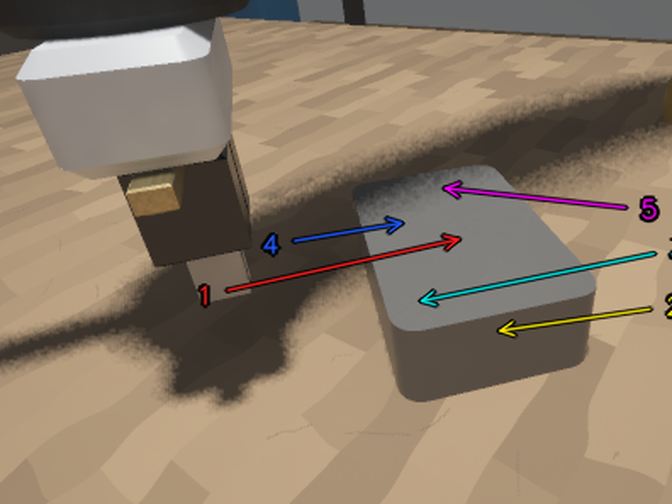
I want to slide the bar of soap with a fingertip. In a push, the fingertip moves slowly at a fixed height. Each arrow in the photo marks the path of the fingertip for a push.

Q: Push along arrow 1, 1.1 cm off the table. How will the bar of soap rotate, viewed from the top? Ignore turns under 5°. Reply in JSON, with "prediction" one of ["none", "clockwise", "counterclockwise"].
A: {"prediction": "clockwise"}
